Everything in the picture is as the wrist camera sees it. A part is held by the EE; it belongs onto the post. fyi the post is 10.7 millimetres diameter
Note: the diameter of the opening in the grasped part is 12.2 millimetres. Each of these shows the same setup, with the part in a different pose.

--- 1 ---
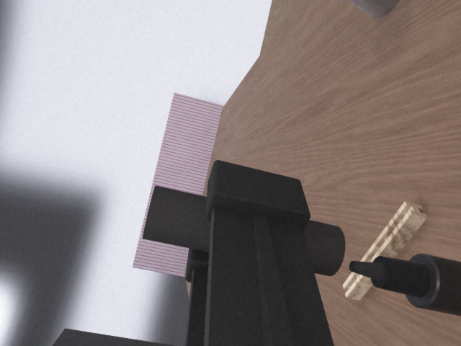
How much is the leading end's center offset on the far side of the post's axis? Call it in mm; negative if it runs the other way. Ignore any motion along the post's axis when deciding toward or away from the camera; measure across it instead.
3
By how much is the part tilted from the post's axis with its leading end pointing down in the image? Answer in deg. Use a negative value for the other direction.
0
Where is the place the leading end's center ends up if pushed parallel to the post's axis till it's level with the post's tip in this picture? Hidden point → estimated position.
(348, 254)

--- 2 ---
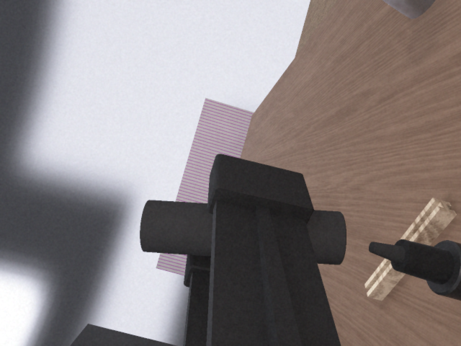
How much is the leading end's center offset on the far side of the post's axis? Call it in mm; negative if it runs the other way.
0
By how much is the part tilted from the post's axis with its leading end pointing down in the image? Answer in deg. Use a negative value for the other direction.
-12
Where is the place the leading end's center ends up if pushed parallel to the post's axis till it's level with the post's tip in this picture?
(371, 246)

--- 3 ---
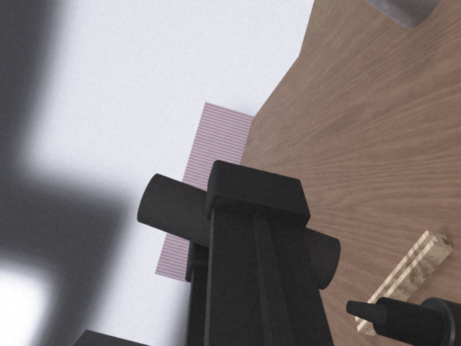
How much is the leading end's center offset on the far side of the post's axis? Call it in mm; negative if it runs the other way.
12
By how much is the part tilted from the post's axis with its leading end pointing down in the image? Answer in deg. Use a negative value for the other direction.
5
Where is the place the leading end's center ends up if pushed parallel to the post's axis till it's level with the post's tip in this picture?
(337, 266)
